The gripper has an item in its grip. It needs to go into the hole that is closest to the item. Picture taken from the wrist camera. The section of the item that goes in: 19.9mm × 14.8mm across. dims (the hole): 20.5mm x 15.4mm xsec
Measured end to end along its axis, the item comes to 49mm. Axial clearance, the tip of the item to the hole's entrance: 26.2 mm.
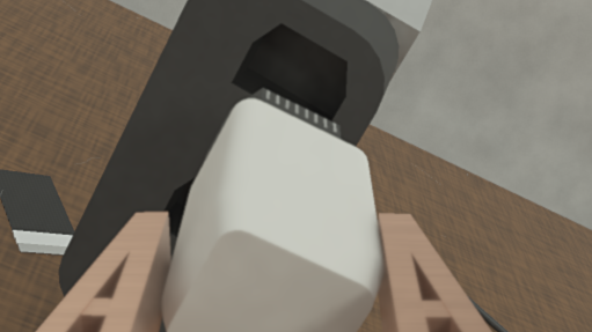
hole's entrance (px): (295, 76)
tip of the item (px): (280, 143)
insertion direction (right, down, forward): [0.20, -0.30, 0.93]
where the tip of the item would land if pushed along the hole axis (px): (310, 100)
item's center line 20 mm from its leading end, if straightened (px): (249, 187)
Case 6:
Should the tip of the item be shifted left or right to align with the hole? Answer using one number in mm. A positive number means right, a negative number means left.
-3.0
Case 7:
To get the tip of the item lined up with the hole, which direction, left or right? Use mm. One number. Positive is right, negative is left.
-3.0
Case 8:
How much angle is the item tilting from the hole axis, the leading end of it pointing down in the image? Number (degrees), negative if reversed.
-5
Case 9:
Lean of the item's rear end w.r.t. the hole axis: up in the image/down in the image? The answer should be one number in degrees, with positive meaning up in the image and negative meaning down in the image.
-5
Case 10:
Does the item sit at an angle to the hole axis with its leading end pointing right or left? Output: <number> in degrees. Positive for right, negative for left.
-11
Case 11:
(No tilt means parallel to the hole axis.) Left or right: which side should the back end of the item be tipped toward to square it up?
Left
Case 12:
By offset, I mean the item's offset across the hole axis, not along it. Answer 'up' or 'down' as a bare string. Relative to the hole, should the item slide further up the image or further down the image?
up
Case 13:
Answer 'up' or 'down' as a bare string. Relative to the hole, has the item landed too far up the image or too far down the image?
down
